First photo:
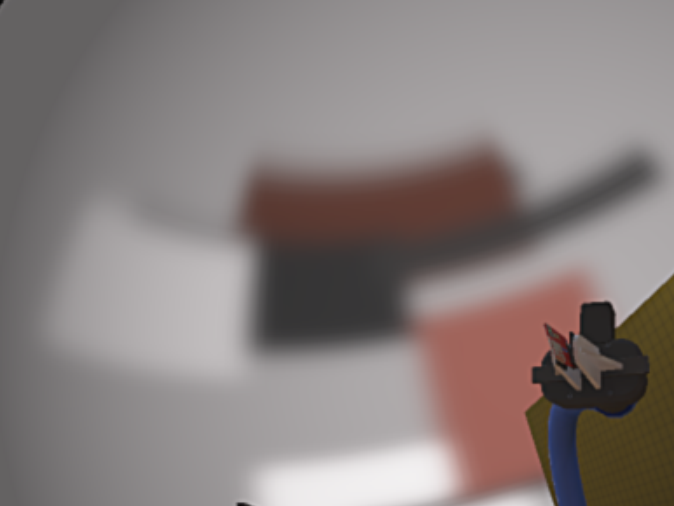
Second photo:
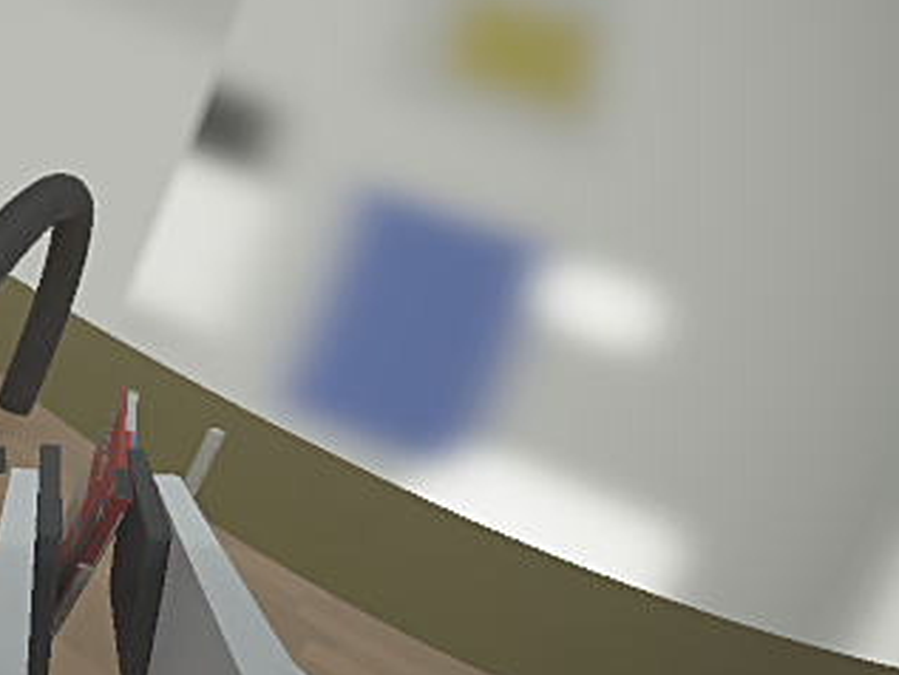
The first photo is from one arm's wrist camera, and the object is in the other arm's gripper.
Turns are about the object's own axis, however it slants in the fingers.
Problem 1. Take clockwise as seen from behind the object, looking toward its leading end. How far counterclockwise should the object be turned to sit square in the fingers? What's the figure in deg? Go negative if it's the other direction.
17
